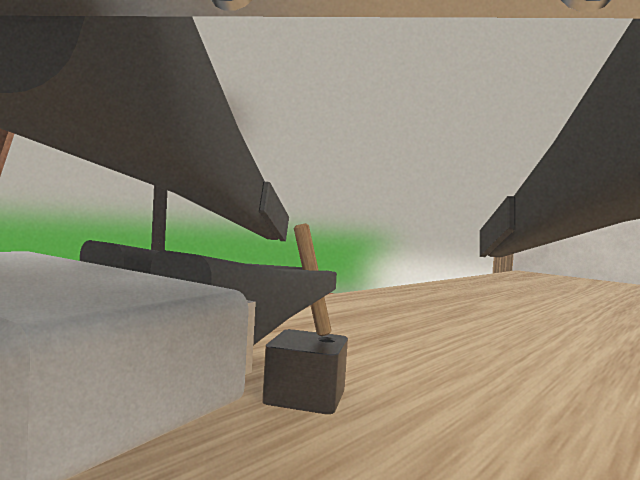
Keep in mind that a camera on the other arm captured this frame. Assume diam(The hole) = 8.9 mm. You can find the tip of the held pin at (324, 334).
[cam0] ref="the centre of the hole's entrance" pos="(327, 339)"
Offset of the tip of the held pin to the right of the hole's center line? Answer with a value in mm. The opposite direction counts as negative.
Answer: -1.5
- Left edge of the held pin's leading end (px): (319, 335)
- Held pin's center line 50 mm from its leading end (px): (305, 247)
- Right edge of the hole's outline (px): (334, 340)
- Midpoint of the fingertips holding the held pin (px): (318, 278)
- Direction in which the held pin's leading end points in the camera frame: [0.21, 0.97, 0.08]
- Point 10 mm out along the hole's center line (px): (328, 321)
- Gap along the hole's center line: 2.8 mm
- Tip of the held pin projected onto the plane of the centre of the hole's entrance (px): (324, 339)
